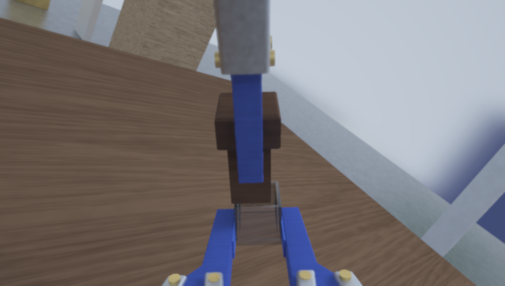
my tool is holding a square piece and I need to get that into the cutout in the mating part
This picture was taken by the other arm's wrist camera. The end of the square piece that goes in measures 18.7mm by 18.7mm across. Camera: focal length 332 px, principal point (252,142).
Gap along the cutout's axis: 2.5 mm
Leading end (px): (251,191)
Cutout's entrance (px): (257,193)
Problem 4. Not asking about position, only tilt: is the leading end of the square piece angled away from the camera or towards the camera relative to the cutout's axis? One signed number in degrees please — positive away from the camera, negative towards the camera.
6
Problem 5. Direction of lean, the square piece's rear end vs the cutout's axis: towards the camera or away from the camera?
Towards
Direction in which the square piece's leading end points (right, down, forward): [0.03, 0.85, 0.53]
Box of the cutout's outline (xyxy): [238, 182, 277, 205]
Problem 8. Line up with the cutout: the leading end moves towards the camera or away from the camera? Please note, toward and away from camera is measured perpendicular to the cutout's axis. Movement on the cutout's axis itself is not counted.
Away
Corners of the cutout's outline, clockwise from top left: (239,183), (274,182), (277,204), (238,205)
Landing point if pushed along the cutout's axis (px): (251,195)
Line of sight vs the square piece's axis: 50°
